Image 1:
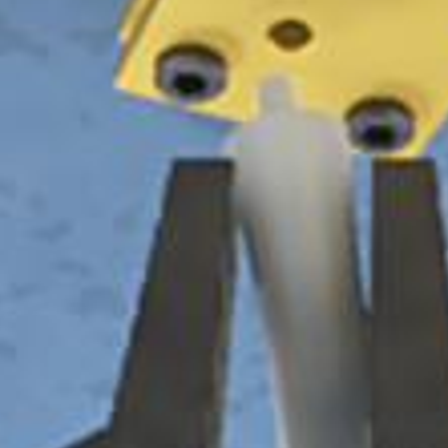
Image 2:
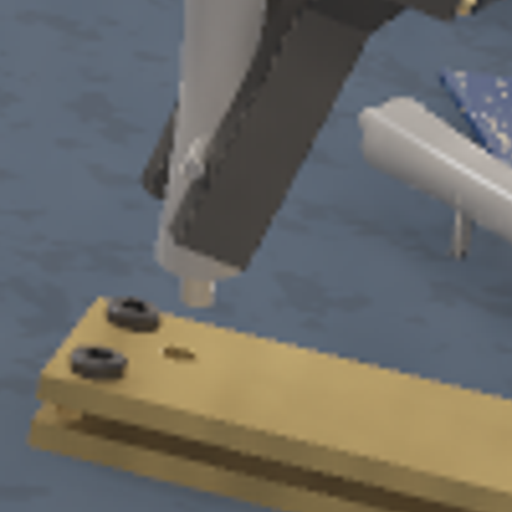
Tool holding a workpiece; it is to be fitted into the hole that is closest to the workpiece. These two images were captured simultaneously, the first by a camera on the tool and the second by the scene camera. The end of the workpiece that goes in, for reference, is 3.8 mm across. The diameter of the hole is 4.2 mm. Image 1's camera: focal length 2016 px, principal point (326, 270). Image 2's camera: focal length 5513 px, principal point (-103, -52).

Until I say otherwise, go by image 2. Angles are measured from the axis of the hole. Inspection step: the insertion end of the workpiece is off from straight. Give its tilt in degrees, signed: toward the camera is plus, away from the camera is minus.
-11°

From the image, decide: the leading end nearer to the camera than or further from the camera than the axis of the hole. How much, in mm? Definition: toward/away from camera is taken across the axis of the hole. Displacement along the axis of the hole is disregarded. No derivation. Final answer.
further, 1 mm

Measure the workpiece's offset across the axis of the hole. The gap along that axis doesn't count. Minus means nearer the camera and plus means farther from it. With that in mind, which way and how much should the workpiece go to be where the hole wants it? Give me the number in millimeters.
-1 mm

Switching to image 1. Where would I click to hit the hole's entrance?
(290, 36)

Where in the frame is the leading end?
(276, 85)

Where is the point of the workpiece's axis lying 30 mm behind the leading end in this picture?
(327, 401)

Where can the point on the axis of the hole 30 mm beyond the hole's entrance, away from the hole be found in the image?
(283, 319)

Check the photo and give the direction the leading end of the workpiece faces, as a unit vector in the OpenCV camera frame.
[-0.15, -0.88, 0.46]

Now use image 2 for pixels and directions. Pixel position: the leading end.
(196, 300)

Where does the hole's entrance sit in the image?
(180, 354)

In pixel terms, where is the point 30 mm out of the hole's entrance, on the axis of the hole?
(225, 117)

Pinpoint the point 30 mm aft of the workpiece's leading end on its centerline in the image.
(217, 77)

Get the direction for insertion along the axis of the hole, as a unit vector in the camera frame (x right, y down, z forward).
[-0.16, 0.94, 0.29]

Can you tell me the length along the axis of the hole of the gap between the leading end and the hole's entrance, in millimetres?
7 mm

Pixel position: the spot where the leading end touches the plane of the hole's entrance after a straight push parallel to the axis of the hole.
(186, 351)

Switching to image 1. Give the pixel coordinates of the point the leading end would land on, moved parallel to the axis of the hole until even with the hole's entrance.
(277, 28)

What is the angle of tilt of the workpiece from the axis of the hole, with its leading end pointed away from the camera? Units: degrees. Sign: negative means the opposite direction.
-7
